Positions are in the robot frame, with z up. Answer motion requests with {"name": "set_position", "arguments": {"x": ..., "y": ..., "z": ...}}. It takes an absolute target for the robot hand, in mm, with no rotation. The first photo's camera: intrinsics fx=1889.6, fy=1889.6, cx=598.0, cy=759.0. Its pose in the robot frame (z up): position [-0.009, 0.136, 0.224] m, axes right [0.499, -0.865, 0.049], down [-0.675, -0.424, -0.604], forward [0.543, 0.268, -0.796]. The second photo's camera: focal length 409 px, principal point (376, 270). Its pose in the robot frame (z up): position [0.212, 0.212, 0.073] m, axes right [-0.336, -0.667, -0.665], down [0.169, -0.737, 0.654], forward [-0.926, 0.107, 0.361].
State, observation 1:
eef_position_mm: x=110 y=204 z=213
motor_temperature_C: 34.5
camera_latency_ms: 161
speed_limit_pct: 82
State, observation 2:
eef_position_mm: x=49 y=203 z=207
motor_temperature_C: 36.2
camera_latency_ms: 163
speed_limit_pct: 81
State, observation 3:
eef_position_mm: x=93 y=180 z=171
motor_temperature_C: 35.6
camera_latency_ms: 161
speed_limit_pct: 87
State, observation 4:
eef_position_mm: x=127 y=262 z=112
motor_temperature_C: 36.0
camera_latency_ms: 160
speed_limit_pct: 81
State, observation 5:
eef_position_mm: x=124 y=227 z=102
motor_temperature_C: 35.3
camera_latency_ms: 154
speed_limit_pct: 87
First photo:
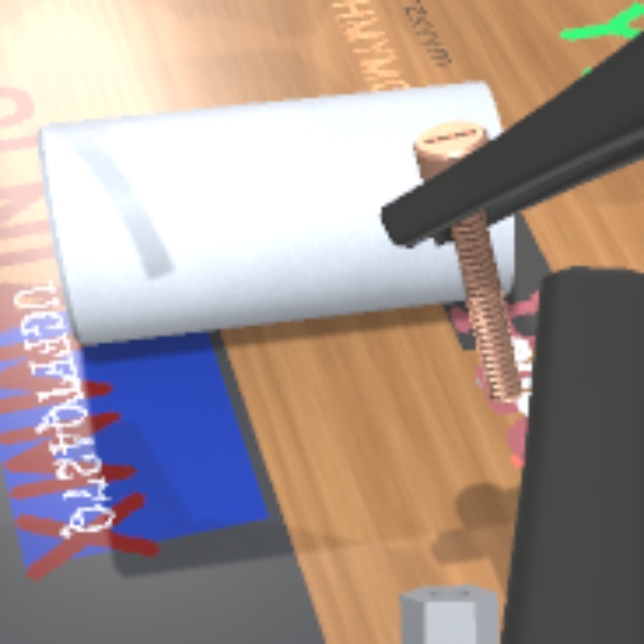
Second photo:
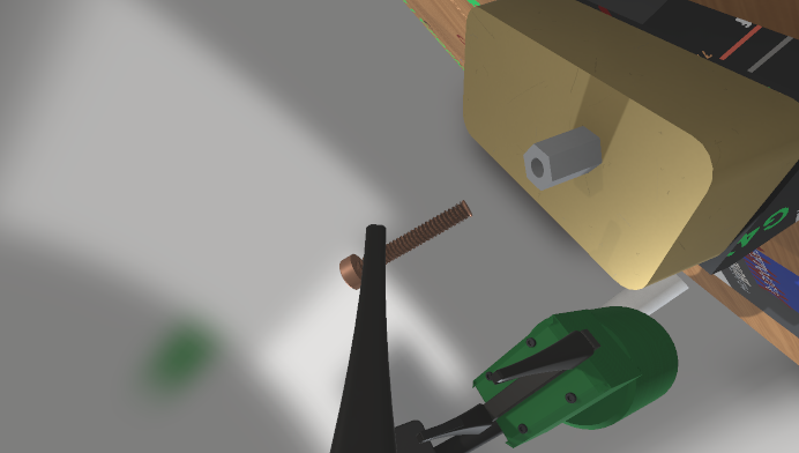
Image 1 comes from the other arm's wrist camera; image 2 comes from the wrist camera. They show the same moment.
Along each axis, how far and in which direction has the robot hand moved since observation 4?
x=-3 y=-35 z=-10
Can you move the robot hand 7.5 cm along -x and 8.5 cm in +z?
{"name": "set_position", "arguments": {"x": 49, "y": 227, "z": 187}}
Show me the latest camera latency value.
154 ms
